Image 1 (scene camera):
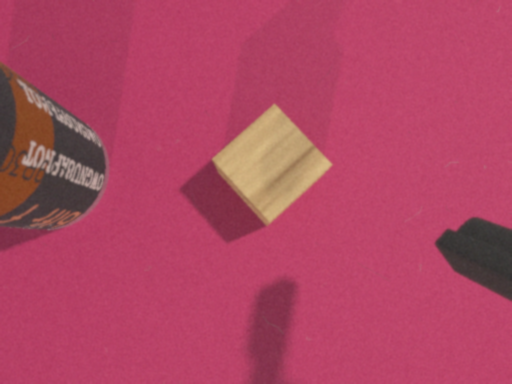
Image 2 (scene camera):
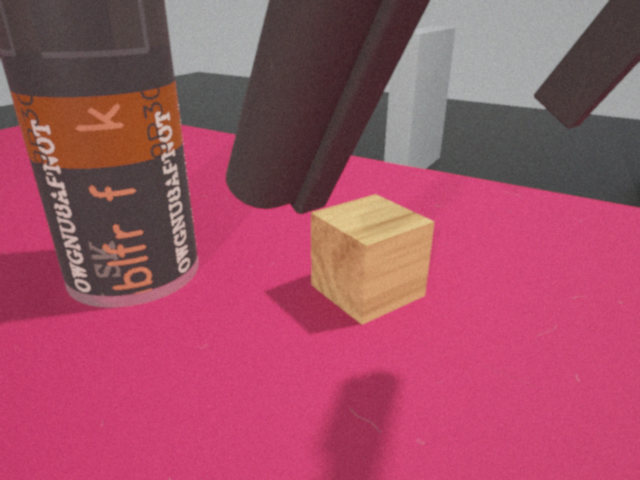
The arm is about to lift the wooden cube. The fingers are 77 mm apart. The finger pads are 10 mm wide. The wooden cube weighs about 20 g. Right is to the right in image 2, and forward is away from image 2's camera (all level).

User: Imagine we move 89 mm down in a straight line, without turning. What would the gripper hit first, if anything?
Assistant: The table
